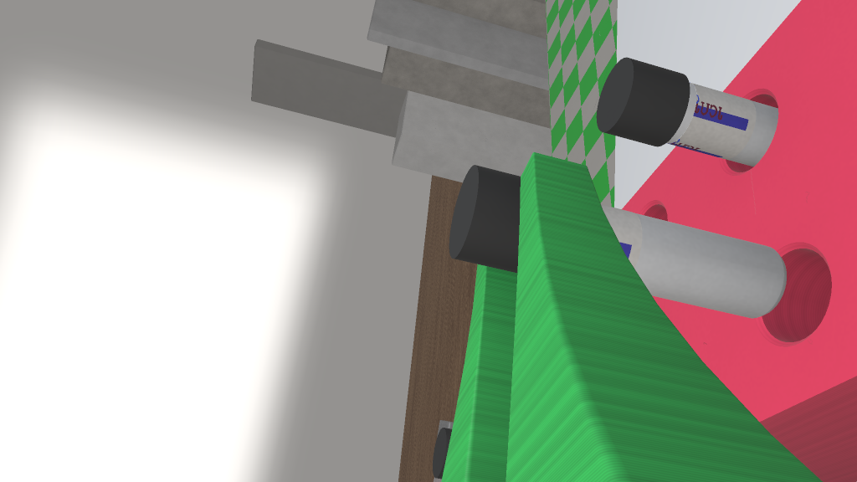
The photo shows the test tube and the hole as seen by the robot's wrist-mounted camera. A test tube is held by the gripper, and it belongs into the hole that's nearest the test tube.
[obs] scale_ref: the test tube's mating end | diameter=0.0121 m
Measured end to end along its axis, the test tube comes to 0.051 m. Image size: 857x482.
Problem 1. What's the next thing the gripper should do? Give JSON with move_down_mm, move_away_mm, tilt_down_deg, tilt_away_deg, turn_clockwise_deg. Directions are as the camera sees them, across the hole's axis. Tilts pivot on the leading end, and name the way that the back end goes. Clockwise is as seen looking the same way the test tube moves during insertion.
{"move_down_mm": 0.7, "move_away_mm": 0.5, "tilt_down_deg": 0, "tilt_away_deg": 0, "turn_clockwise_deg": 0}
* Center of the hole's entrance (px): (789, 293)
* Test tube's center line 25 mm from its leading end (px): (622, 249)
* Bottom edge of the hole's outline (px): (776, 339)
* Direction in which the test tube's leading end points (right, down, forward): [0.96, 0.22, 0.16]
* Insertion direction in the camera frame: [0.96, 0.22, 0.16]
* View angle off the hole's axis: 52 degrees
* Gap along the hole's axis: 6 mm
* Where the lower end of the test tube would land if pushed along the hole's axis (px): (792, 290)
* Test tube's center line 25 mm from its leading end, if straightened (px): (622, 249)
